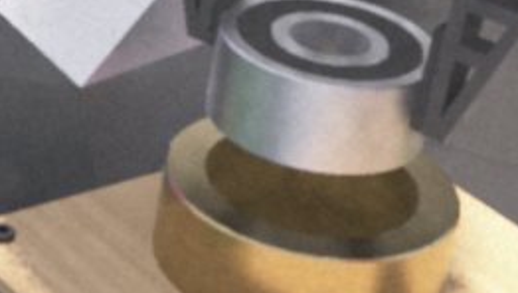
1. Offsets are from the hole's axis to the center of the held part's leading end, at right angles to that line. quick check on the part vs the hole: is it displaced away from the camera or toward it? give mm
toward the camera, 2.5 mm
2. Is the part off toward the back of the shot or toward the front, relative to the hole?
Toward the front
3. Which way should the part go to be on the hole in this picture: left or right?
right
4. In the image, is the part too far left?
Yes
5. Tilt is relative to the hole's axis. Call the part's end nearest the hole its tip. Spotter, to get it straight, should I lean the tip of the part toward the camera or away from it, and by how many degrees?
Away from the camera, 2°
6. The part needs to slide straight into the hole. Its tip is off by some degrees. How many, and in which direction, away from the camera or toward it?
2 degrees, toward the camera.
